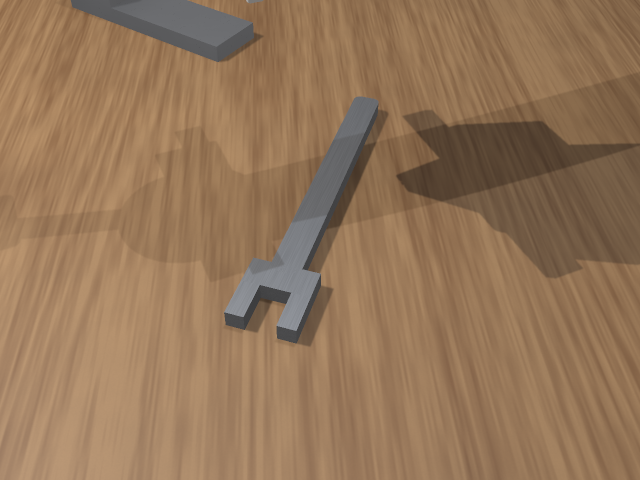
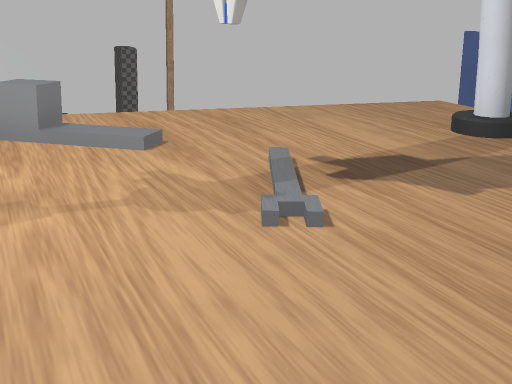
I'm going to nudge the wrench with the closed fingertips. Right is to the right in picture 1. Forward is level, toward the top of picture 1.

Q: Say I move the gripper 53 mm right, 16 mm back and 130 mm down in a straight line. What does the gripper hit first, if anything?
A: The wrench
